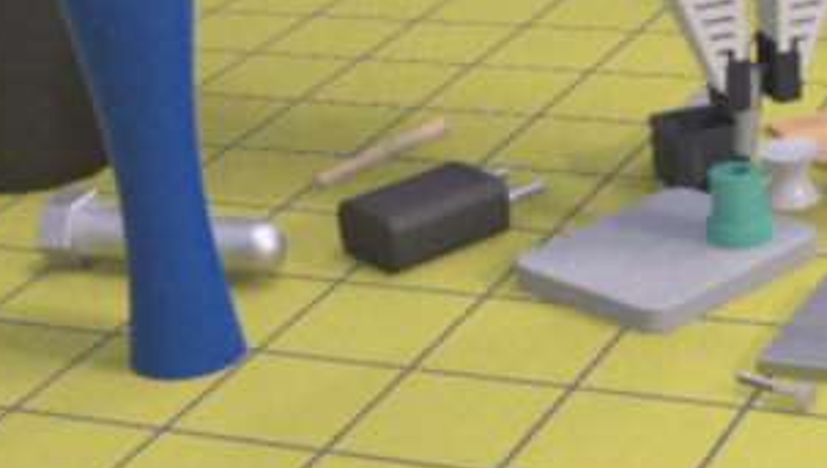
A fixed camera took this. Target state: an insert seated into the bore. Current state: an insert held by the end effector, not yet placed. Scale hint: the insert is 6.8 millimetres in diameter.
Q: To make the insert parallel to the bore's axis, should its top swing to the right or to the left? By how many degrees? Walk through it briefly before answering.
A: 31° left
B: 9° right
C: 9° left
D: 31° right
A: Bottom at x=744, y=151
20 mm back along its center line: x=751, y=89
If it were straight, that would be at x=741, y=89
The difference has a component of 10.1 px to the right
At about 3.35 px/mm, that's 10.1 / 3.35 = 3.0 mm
Its top leans asin(3.0 / 20) = 9° that way, so its bottom points to the left
Answer: C
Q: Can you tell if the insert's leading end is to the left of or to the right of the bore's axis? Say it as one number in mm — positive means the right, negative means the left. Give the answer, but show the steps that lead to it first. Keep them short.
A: Bottom at x=744, y=151, bore at x=735, y=170
Gap along the axis ≈ 1.6 mm
Pushed straight in, it lands at x=745, y=156
Its miss has a component of 10.0 px to the right
Scale that way ≈ 3.33 px/mm
Offset = 10.0 / 3.33 = 3.0 mm
Answer: 3.0
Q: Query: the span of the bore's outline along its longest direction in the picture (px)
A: 28
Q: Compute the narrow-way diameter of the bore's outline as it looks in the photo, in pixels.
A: 10
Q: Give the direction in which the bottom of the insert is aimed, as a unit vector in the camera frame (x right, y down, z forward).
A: [-0.07, 0.90, 0.42]
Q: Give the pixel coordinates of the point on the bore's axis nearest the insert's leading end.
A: x=735, y=165
